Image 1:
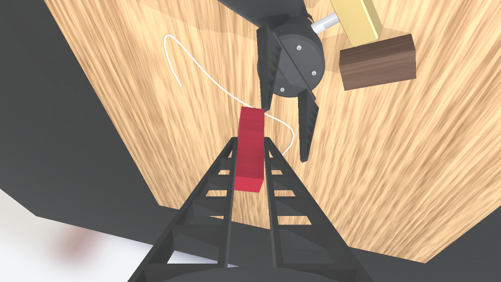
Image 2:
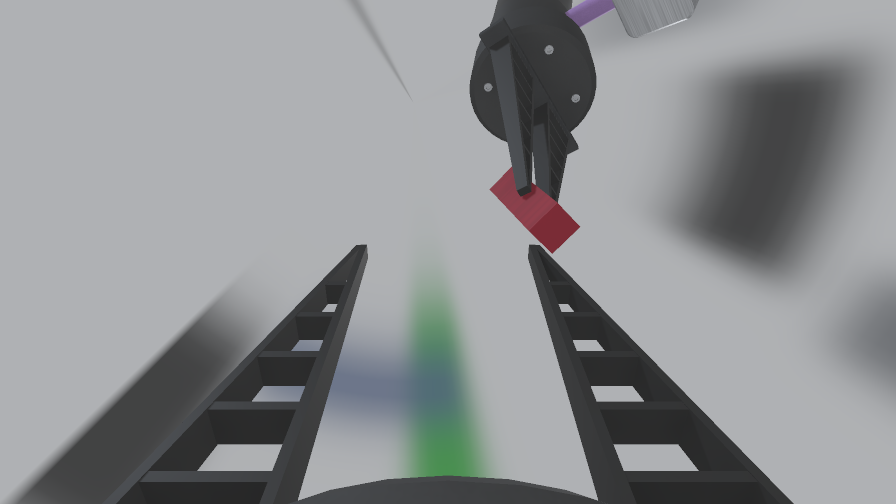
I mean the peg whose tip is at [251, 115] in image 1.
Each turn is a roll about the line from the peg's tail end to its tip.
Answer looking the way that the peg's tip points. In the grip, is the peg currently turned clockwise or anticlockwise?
Clockwise
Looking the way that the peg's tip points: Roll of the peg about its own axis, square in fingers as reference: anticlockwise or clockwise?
Clockwise
